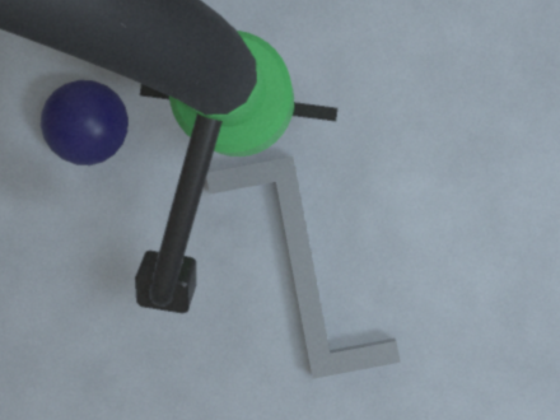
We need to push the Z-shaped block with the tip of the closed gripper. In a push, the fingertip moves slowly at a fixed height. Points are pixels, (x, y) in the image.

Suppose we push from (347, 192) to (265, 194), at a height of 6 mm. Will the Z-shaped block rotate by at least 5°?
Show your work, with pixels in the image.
In the image, it goes mostly left.
The center of mass is at (303, 266).
The push's line passes above the center of mass.
Pushing left, above the center of mass, turns it counterclockwise.
Answer: Yes.
